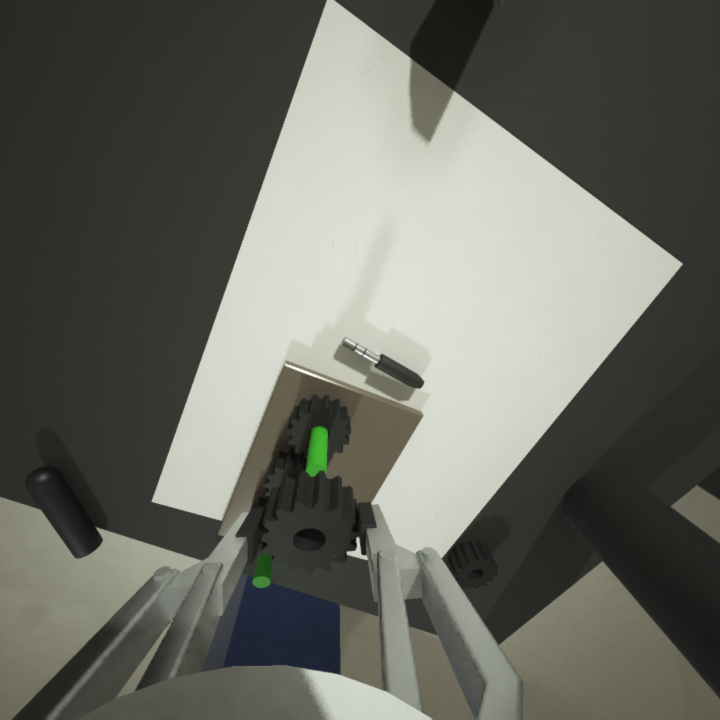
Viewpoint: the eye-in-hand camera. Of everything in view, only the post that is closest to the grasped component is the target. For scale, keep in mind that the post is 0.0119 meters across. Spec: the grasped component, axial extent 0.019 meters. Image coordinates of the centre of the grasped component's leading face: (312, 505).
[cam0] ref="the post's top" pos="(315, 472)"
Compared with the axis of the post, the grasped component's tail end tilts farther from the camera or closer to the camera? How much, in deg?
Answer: 0°
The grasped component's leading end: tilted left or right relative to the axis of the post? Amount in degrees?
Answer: 0°
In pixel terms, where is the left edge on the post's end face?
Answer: (305, 471)
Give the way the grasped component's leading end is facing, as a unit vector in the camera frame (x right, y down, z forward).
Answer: [-0.08, -0.36, 0.93]
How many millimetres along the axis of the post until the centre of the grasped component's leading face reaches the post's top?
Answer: 22.7 mm
